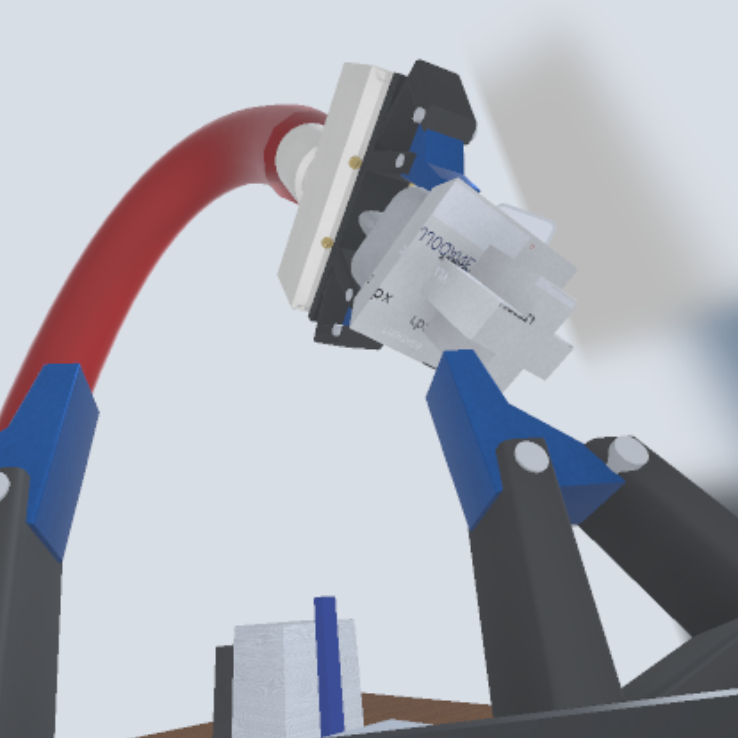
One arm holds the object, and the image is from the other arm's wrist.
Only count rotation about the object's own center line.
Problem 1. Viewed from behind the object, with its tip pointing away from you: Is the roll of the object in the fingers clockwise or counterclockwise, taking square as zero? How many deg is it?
counterclockwise, 16°
